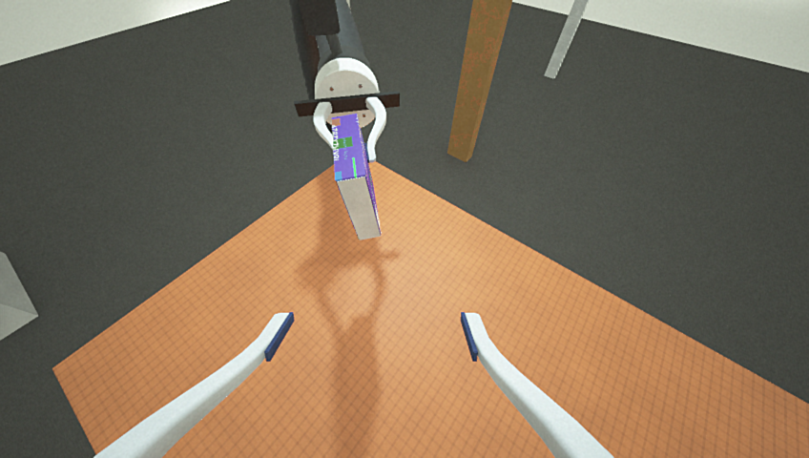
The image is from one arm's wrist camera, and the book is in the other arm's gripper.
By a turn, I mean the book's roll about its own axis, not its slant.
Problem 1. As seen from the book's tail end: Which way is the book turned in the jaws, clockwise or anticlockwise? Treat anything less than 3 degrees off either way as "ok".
clockwise
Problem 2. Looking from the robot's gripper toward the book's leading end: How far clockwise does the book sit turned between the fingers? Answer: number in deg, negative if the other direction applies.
+4
